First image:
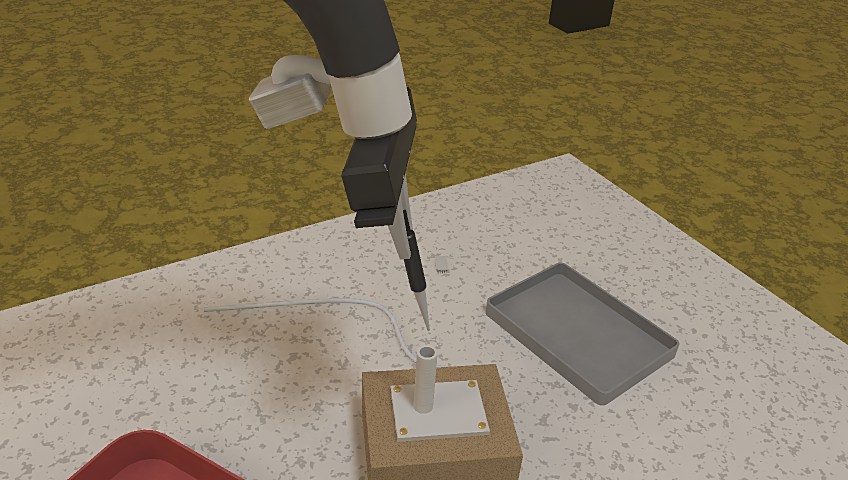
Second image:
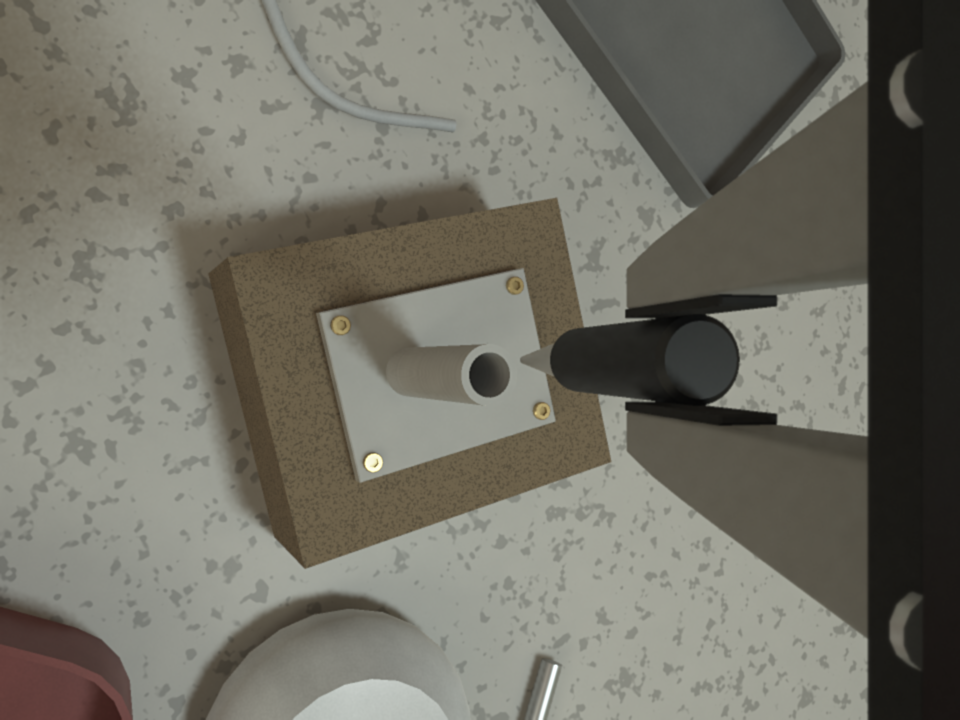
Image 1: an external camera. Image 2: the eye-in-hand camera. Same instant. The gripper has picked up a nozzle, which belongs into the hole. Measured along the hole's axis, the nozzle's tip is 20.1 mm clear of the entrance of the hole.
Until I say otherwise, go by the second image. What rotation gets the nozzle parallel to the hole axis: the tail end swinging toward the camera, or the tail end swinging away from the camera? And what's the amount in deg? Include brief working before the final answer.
If it were straight, the nozzle would be seen about 28° from end-on
It's seen about 15° from end-on
Its tail end leans 28 - 15 = 13° toward the camera, so its tip points away from the camera
Final answer: away, 13°
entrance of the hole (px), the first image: (427, 352)
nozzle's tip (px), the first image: (428, 330)
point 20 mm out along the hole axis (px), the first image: (428, 333)
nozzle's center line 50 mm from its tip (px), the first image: (417, 280)
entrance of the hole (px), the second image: (489, 375)
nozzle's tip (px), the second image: (523, 359)
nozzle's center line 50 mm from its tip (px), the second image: (592, 359)
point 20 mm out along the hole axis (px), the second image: (524, 376)
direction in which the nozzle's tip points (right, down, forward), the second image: [-0.20, 0.00, 0.98]
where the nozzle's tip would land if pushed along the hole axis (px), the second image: (488, 360)
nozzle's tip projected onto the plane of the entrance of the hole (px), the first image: (427, 348)

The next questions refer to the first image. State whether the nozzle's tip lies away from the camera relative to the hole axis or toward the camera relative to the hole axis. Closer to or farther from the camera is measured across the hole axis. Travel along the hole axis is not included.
away

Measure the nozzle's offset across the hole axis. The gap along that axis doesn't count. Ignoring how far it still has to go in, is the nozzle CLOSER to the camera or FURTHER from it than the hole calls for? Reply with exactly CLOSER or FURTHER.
FURTHER
